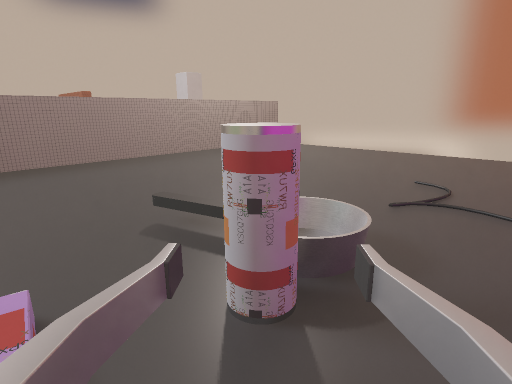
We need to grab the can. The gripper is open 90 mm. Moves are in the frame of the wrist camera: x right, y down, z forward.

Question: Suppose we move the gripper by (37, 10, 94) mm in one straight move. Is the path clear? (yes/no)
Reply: no

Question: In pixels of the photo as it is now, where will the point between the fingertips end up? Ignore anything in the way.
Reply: (308, 247)

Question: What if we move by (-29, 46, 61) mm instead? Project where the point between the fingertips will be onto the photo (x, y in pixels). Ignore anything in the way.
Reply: (224, 306)

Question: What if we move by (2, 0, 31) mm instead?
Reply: (269, 249)

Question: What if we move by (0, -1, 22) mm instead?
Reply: (266, 250)

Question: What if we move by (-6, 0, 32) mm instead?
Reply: (256, 249)

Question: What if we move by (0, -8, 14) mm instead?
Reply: (267, 241)

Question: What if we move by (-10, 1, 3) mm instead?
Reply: (248, 260)

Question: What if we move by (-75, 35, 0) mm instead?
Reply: (123, 327)
